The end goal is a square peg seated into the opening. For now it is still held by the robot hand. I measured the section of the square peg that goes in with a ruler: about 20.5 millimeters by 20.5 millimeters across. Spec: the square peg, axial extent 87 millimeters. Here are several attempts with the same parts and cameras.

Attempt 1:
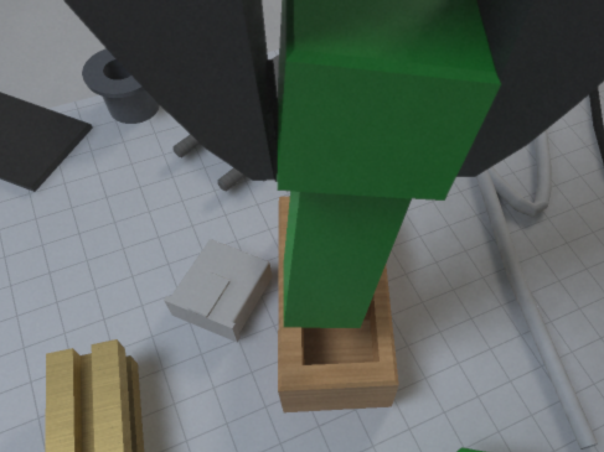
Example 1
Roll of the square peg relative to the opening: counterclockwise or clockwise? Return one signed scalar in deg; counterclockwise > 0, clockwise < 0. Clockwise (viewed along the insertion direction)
0
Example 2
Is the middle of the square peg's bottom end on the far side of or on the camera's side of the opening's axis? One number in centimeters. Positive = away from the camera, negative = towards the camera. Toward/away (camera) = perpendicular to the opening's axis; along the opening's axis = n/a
0.1
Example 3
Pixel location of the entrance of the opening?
(339,328)
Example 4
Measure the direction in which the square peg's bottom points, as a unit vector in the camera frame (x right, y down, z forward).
[-0.19, 0.48, 0.86]

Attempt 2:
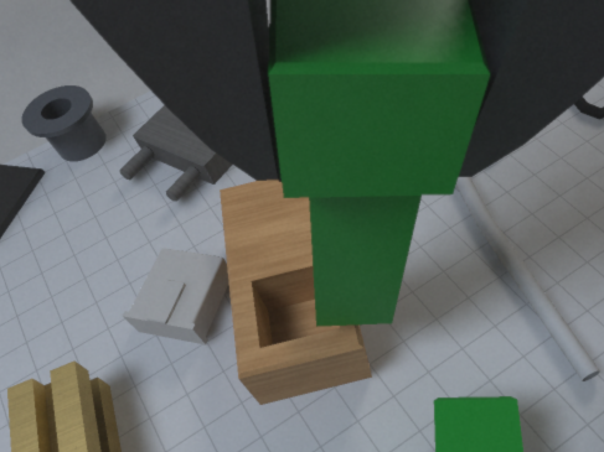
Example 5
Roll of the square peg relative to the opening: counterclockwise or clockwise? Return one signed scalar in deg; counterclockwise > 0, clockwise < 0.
-8
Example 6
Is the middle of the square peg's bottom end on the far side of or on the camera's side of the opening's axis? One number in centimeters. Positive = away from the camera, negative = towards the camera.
-0.6
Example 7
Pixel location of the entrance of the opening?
(294,303)
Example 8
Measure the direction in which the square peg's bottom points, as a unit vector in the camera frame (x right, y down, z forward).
[-0.06, 0.47, 0.88]
